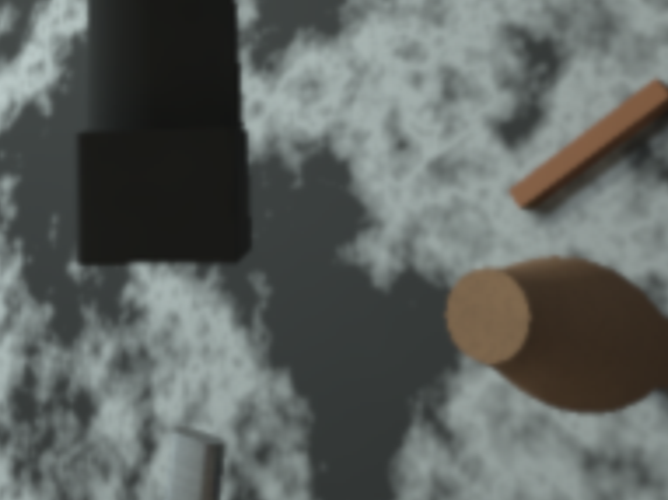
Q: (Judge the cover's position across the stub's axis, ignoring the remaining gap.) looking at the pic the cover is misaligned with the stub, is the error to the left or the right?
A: to the left
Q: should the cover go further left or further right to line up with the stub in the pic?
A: further right
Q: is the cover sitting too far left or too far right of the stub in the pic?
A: too far left
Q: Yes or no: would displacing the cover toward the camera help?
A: No
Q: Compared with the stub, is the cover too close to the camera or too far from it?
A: Too close
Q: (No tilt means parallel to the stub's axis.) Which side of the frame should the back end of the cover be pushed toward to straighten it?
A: Right
